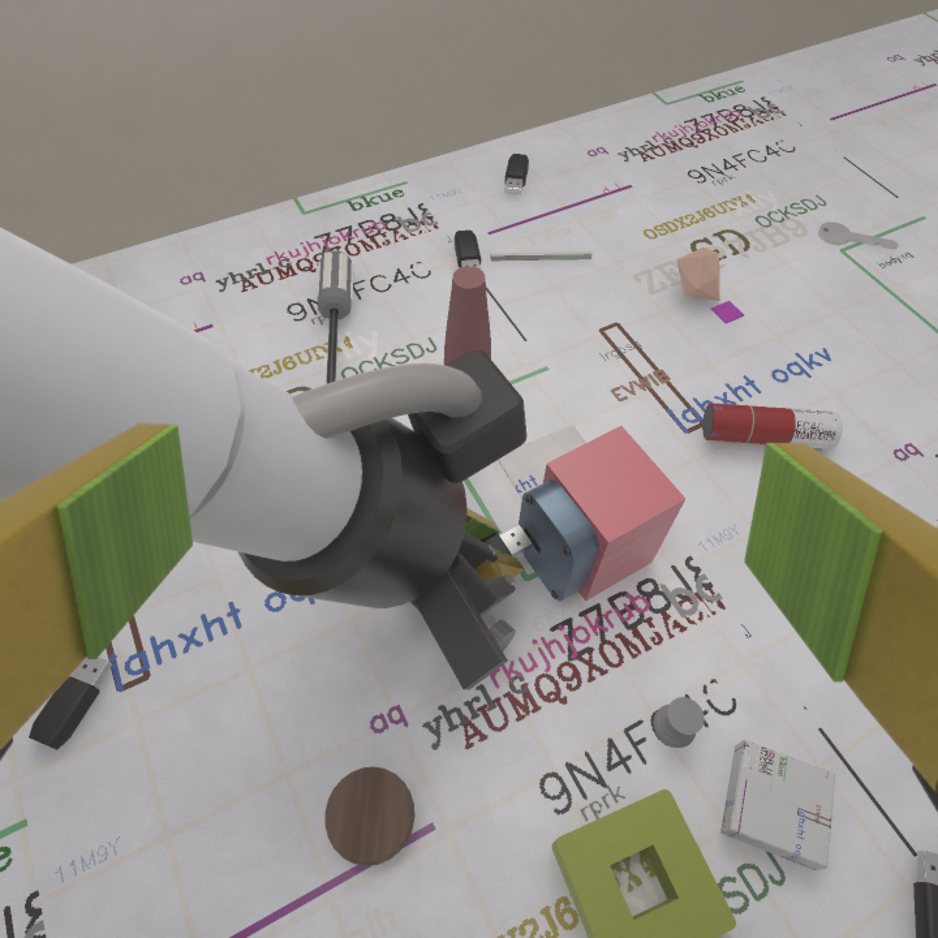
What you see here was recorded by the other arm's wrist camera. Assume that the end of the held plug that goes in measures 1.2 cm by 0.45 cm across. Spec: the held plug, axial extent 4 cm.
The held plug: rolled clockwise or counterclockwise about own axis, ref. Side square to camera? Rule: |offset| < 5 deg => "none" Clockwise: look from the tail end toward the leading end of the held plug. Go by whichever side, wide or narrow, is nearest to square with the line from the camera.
counterclockwise
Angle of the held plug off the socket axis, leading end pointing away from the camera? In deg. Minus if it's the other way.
-3
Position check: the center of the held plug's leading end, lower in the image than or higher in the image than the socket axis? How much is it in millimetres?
3.4 mm higher
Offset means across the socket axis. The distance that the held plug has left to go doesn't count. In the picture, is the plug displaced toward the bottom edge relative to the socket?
No
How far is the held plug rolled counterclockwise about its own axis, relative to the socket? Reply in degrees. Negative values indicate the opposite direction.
-1
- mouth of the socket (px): (532, 540)
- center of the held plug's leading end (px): (525, 535)
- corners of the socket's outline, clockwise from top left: (525, 527), (540, 548), (539, 553), (524, 532)
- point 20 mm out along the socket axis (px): (496, 559)
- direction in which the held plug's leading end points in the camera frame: [0.87, -0.44, 0.24]
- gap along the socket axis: 1.3 mm
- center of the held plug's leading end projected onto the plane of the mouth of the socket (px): (528, 534)
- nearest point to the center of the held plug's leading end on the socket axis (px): (529, 541)
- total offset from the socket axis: 3.6 mm
